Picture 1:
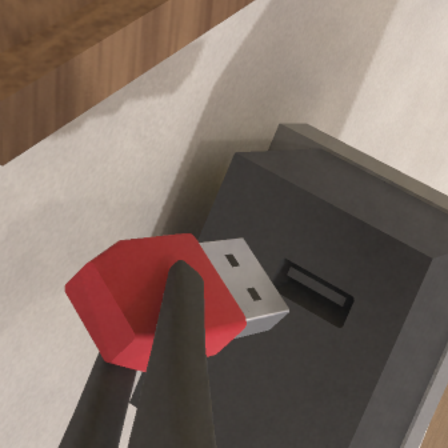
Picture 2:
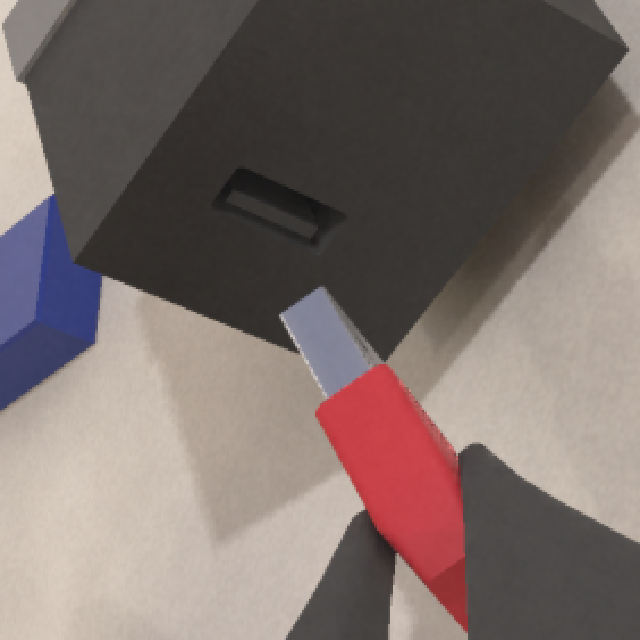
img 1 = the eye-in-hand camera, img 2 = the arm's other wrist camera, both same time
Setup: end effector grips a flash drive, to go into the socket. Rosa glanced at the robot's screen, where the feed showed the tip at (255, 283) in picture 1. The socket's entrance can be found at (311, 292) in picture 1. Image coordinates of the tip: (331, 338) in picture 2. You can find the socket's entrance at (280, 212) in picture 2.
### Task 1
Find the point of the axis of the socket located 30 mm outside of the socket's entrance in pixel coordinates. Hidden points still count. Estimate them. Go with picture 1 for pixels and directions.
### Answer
(211, 324)

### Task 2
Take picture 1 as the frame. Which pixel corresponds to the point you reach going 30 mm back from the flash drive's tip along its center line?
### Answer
(108, 310)

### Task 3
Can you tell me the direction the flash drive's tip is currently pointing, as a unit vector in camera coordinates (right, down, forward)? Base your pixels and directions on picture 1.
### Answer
[0.48, 0.07, 0.87]

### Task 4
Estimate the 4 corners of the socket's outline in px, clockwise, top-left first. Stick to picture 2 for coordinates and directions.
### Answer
(239, 165), (350, 215), (319, 257), (207, 208)

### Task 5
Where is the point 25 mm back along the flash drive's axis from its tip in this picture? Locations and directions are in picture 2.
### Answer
(446, 536)

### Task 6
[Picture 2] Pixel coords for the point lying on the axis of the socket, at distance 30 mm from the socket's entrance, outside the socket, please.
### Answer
(367, 423)

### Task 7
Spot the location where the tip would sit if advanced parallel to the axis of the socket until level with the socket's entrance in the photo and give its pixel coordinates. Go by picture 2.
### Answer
(291, 239)

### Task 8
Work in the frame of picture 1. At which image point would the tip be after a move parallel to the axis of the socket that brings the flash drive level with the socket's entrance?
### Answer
(301, 270)

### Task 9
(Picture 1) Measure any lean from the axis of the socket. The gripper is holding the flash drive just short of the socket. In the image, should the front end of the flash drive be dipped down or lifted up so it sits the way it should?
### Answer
up

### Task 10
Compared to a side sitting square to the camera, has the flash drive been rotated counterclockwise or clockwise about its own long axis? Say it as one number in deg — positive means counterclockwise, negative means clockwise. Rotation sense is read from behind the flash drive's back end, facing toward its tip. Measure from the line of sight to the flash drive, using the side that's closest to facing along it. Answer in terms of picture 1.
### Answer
28

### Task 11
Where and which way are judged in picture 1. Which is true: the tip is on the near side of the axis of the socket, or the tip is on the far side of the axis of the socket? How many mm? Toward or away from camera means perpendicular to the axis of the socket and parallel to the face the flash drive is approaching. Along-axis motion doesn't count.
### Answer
Far side, 1 mm

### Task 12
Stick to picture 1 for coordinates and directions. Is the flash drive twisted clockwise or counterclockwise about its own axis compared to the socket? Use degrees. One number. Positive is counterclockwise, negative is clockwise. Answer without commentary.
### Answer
-25

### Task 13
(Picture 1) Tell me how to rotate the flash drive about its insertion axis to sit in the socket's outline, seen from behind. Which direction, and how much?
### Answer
Counterclockwise, 25 degrees

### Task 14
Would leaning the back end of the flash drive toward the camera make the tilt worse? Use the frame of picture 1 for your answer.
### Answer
No

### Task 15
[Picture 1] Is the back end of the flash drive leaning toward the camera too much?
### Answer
No

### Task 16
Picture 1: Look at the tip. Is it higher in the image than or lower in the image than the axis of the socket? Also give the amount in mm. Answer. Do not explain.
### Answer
Higher, 3 mm
